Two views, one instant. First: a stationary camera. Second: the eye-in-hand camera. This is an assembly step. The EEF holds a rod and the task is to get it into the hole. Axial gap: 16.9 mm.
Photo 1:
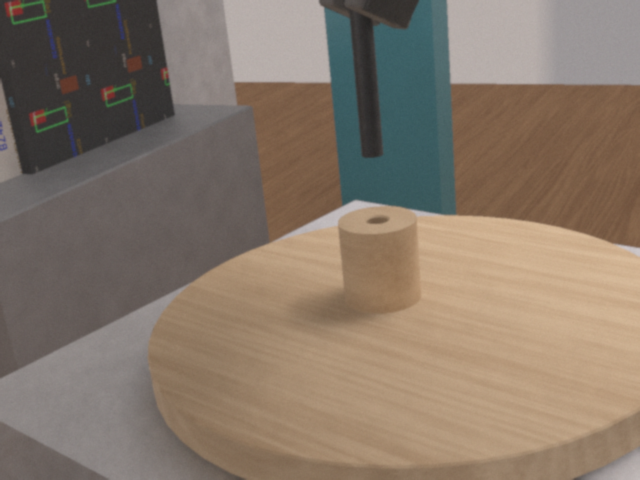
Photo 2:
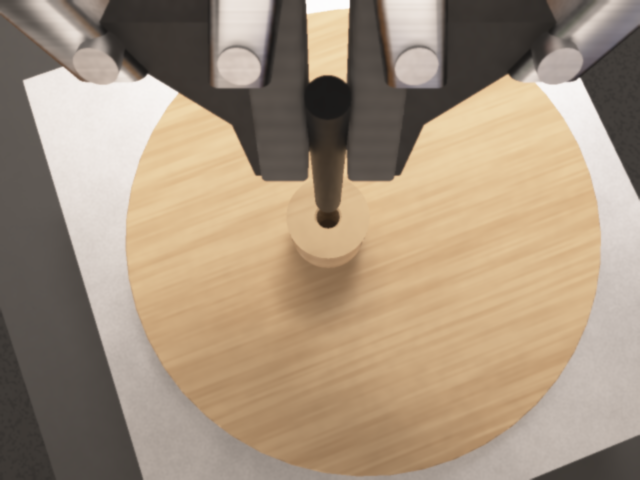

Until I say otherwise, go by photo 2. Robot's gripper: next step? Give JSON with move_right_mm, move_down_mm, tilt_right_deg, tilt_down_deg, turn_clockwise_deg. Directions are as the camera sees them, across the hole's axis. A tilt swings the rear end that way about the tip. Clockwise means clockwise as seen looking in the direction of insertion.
{"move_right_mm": 0.0, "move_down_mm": 0.1, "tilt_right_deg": 0, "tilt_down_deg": 0, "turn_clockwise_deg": 0}
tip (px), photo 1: (372, 154)
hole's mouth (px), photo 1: (377, 219)
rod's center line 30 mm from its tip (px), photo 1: (362, 31)
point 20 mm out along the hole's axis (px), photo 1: (371, 142)
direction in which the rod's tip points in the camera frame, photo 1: [0.10, 0.93, 0.36]
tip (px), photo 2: (328, 199)
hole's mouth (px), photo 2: (328, 216)
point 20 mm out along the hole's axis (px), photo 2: (328, 196)
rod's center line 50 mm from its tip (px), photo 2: (327, 100)
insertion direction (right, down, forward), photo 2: [0.00, 0.16, 0.99]
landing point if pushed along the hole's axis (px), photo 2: (327, 216)
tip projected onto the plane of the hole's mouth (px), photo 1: (377, 219)
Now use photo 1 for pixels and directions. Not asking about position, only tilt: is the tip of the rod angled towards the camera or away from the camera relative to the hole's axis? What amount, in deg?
0°
